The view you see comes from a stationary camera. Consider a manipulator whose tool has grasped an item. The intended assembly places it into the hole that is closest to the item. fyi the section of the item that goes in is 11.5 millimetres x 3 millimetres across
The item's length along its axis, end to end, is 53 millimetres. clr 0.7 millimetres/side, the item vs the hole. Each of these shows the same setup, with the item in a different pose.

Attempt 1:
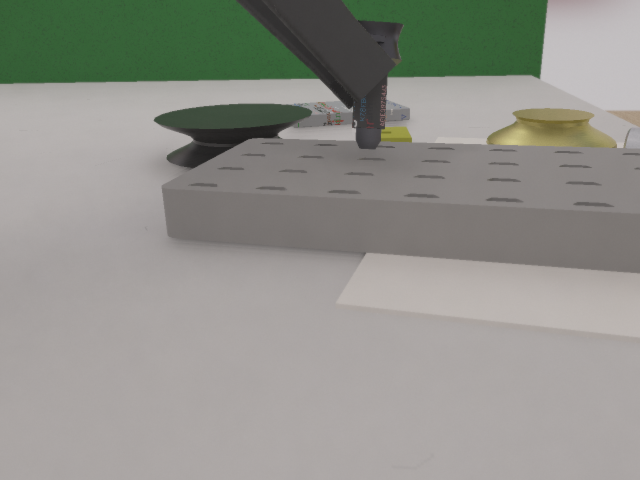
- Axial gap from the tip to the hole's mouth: 4.7 mm

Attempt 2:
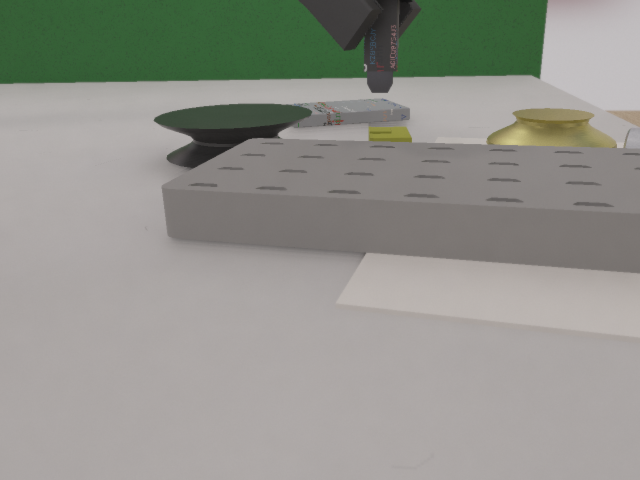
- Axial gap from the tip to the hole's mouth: 28.9 mm

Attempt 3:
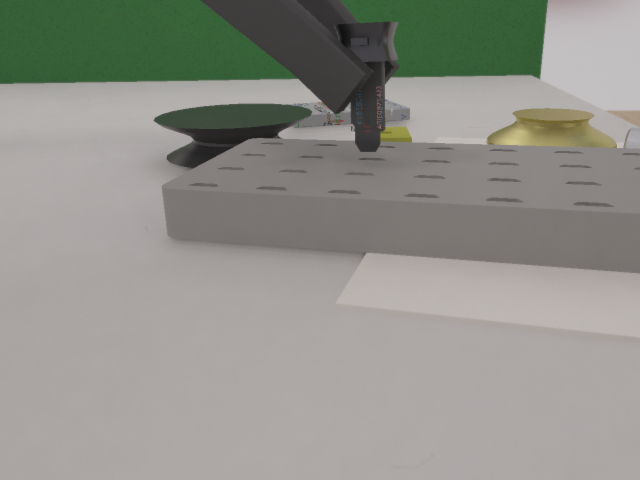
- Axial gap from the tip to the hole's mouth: 5.0 mm

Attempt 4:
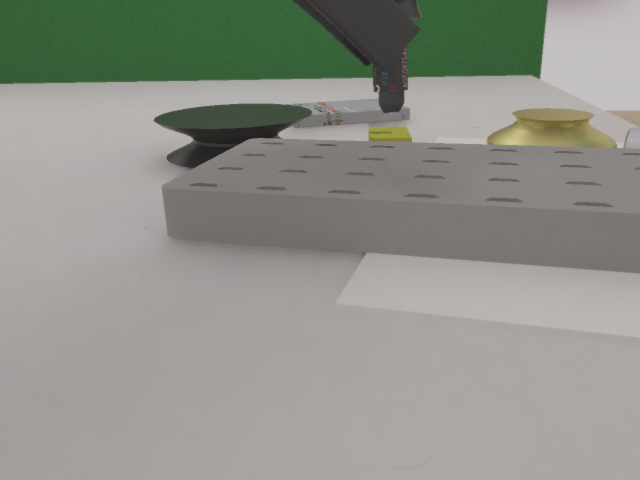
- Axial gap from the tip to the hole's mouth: 21.3 mm

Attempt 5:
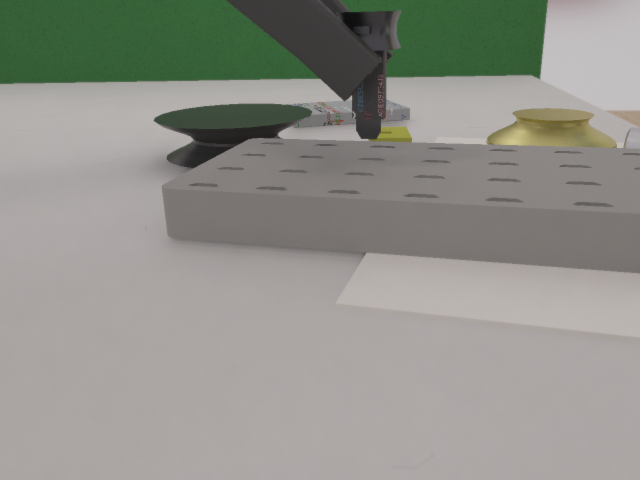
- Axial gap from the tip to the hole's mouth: 9.5 mm
